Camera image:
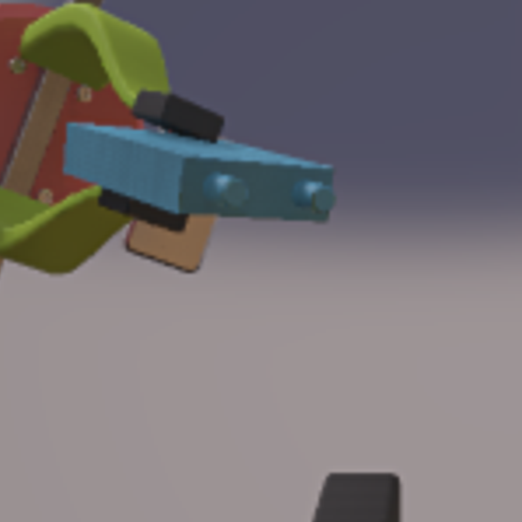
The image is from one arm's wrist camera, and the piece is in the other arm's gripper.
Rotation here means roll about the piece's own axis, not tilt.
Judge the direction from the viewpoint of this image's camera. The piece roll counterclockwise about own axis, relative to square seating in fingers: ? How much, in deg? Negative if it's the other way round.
+17
